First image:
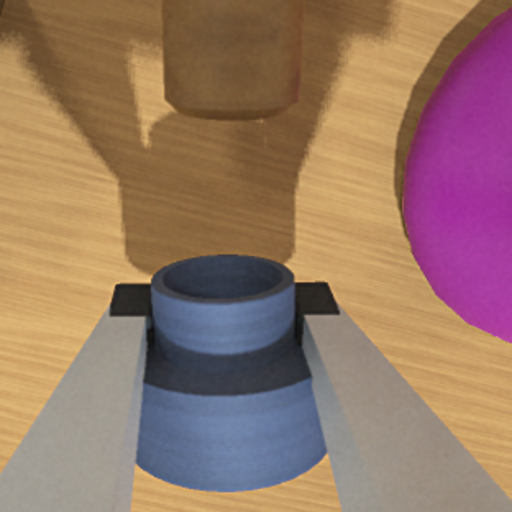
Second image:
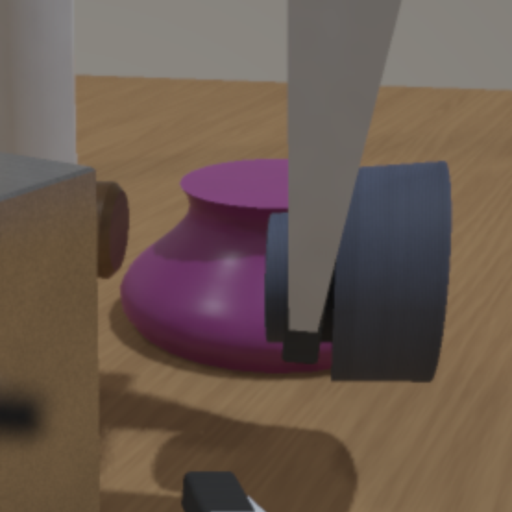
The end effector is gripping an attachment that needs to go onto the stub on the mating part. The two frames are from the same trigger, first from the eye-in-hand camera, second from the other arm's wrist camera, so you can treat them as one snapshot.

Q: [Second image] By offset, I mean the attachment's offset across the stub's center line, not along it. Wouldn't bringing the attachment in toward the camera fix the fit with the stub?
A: Yes
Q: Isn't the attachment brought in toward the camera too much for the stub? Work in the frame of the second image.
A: No
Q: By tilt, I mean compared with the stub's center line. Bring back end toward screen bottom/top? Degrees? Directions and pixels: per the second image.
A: Toward screen bottom, 5°
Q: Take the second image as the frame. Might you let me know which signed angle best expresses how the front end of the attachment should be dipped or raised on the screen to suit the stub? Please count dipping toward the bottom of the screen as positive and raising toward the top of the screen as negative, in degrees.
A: -5°
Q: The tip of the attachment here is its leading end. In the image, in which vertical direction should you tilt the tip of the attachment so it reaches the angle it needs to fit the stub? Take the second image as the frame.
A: Up
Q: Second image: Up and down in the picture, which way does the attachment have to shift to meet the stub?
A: Up
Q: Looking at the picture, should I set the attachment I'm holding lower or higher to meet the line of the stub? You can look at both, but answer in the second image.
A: higher
